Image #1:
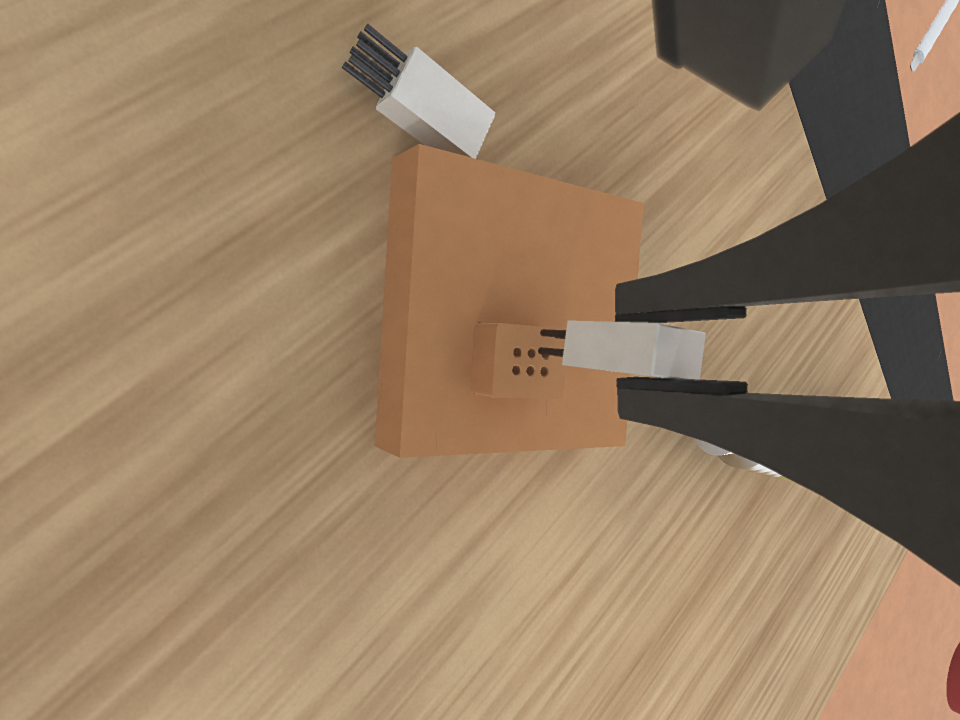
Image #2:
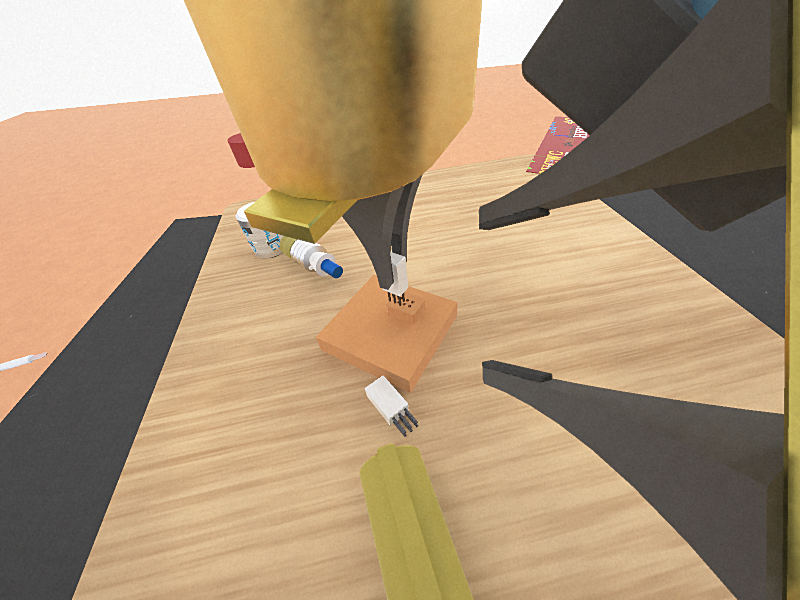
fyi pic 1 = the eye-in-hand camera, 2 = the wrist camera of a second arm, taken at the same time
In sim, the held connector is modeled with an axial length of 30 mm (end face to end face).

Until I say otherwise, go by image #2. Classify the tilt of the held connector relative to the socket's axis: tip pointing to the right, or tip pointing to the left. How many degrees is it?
Left, 0.3°

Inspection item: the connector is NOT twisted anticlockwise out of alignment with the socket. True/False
True

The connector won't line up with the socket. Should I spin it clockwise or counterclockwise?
Spin it 3.3° counterclockwise.

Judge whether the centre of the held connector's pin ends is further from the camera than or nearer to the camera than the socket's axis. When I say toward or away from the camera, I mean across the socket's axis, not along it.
Nearer

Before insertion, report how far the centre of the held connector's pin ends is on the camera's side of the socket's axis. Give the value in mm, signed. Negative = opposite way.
+1

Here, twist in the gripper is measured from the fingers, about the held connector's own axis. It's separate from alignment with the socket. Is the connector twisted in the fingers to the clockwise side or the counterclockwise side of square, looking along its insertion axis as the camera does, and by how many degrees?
the clockwise side, 8.1 degrees

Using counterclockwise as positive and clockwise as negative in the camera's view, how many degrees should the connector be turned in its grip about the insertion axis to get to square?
+8.1°

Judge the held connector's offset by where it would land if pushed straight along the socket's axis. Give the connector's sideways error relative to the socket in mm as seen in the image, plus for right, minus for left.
-5 mm

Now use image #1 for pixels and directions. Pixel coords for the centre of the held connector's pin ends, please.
(555, 343)

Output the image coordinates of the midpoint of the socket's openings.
(531, 362)

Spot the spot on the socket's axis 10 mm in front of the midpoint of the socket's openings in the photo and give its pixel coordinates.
(564, 365)

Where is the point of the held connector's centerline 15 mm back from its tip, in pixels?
(610, 348)

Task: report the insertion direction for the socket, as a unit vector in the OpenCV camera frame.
[-0.54, -0.06, 0.84]

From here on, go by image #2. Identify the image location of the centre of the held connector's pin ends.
(396, 300)

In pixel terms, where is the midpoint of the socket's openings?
(405, 302)

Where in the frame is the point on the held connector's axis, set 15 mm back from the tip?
(394, 280)

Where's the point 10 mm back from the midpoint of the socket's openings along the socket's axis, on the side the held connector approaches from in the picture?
(404, 289)

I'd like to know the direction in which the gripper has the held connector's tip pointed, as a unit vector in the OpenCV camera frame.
[0.07, 0.71, 0.70]

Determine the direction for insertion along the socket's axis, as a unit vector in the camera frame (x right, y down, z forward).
[0.07, 0.70, 0.71]

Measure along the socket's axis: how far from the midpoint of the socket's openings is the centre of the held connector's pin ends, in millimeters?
3 mm

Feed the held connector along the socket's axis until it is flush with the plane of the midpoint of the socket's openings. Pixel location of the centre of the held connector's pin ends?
(397, 304)

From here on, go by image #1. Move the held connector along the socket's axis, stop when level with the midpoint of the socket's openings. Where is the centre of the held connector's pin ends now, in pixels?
(545, 343)
